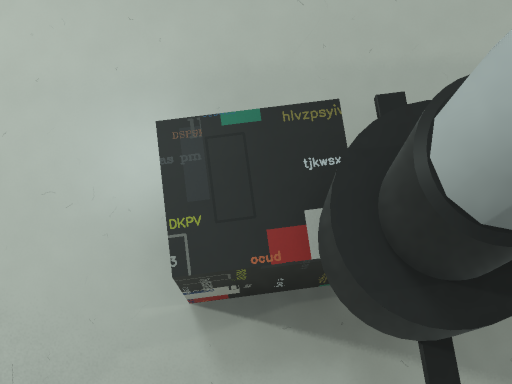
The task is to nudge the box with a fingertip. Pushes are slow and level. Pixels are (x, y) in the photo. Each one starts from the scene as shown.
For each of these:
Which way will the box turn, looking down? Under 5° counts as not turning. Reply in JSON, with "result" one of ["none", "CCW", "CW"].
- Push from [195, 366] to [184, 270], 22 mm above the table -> {"result": "CW"}
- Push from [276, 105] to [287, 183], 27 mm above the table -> {"result": "CW"}
